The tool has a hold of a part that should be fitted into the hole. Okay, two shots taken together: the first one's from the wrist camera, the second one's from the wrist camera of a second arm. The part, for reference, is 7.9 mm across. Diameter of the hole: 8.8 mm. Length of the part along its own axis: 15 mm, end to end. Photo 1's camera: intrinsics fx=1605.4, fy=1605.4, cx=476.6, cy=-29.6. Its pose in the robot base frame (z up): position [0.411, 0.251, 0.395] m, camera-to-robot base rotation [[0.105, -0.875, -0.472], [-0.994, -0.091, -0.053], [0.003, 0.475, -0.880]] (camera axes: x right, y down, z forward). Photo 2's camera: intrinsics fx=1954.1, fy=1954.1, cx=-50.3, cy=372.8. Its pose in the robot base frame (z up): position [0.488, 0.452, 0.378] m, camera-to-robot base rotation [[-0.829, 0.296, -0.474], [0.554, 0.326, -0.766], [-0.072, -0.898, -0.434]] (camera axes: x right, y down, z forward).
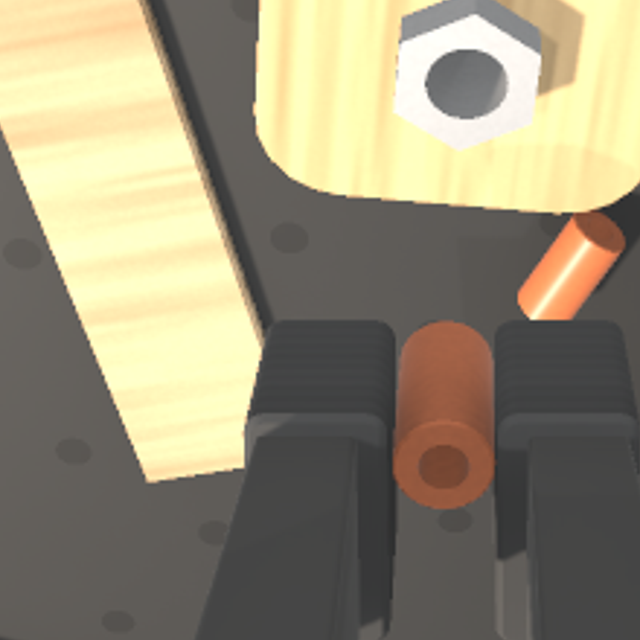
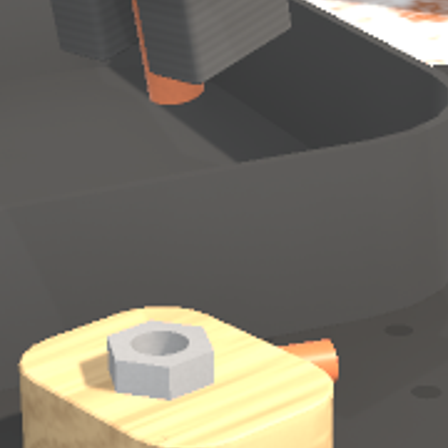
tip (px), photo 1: [446, 362]
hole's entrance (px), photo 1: [466, 84]
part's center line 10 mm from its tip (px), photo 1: [444, 429]
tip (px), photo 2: [176, 91]
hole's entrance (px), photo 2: [159, 343]
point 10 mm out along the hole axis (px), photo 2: [158, 282]
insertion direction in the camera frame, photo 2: [0.07, 0.90, 0.43]
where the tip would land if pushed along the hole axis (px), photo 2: [182, 339]
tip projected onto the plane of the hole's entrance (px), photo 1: [451, 109]

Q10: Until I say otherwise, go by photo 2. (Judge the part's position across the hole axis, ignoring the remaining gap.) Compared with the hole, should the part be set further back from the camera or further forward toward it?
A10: Further forward

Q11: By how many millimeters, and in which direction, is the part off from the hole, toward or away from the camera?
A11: 1 mm away from the camera

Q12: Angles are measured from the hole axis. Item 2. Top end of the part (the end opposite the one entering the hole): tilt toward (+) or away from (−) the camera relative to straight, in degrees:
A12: 8°

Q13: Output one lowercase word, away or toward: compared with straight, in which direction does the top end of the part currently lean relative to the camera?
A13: toward

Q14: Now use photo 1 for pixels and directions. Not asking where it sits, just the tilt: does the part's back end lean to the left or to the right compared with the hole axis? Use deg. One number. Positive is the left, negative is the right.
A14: 0
